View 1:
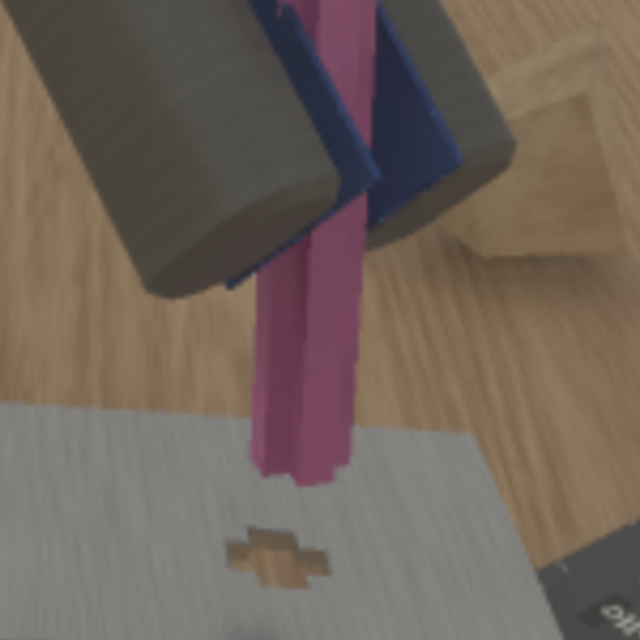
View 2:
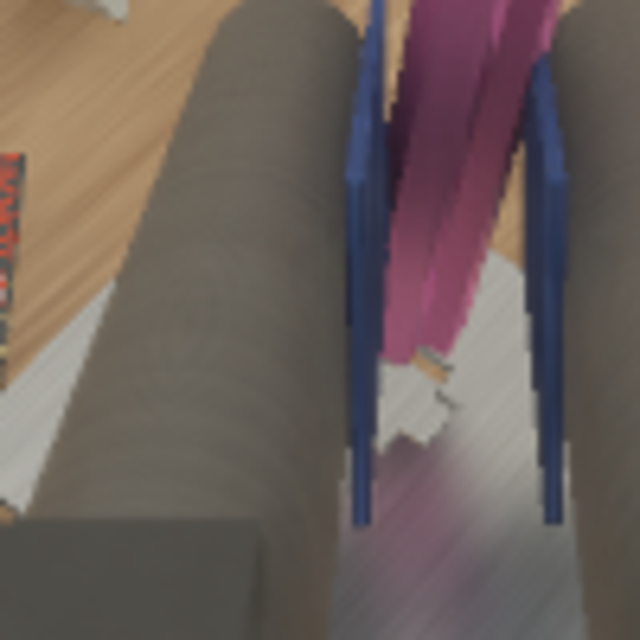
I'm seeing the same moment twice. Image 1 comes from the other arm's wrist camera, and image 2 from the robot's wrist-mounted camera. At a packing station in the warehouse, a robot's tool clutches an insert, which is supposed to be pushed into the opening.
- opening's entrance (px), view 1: (279, 557)
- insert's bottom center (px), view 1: (300, 462)
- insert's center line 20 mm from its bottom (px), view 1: (310, 255)
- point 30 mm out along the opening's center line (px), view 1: (331, 261)
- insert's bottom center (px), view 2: (410, 316)
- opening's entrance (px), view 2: (396, 391)
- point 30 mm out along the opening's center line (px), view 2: (400, 206)
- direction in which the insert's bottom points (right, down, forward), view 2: [-0.13, 0.47, 0.87]
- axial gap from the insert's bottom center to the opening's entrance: 11.1 mm
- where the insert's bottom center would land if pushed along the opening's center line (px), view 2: (408, 379)
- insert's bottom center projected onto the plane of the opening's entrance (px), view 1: (281, 566)
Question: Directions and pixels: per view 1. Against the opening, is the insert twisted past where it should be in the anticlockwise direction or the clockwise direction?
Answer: anticlockwise
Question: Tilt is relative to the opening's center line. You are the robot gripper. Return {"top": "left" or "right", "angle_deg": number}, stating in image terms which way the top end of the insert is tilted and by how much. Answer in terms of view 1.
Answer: {"top": "left", "angle_deg": 6}
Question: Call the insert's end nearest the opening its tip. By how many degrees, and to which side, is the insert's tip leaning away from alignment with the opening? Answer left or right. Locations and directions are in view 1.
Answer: 6 degrees, right
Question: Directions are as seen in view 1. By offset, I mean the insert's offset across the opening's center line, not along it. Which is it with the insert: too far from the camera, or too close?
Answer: Too close to the camera, 1.4 mm.
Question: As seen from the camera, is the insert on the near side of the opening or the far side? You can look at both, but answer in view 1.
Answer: near
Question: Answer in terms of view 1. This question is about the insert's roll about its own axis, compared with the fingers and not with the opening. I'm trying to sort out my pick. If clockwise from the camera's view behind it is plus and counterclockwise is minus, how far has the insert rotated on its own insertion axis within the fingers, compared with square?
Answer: 27°
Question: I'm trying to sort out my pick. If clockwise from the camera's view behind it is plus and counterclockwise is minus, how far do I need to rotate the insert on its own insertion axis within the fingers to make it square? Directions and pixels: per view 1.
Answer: -27°
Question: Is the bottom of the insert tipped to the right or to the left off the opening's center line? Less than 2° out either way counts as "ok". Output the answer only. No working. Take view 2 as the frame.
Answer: left
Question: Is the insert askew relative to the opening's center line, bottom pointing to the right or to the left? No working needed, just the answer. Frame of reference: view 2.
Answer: left
